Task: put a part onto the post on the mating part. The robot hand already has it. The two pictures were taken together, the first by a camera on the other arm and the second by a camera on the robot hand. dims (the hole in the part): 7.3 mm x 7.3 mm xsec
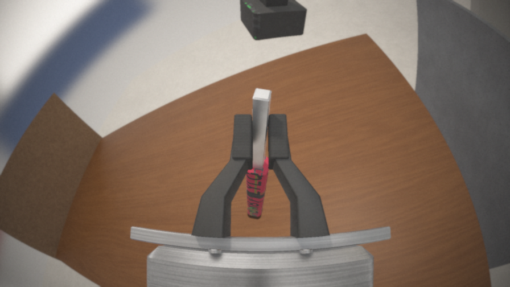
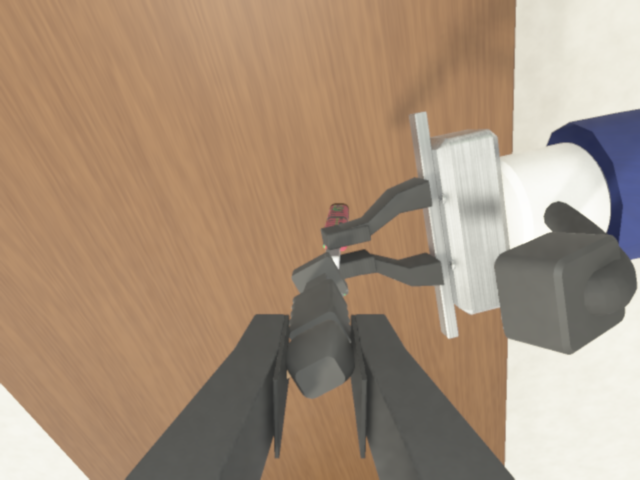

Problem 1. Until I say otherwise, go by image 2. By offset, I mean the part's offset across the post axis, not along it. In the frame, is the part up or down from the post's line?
It's up from the line in the frame.
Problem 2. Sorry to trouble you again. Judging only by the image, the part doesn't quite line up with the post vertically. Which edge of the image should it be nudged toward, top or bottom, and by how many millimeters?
Bottom, 1 mm
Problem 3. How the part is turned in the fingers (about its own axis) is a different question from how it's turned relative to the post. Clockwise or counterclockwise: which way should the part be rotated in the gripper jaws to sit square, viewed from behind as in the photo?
Clockwise
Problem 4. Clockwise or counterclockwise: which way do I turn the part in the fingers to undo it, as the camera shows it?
clockwise
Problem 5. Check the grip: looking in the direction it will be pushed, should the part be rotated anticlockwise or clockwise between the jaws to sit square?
It should be rotated clockwise between the jaws.
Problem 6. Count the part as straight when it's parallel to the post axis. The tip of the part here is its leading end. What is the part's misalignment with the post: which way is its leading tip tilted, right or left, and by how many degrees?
Left, 3.4 degrees
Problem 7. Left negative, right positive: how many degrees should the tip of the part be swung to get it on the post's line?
3.4°
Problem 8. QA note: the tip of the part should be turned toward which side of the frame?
Right
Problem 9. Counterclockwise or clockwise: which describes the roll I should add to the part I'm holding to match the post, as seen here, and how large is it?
Clockwise, 29.4°.
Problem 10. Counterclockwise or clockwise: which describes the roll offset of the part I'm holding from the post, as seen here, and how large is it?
Counterclockwise, 29.4°.
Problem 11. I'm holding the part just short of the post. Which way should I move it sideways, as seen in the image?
Right.
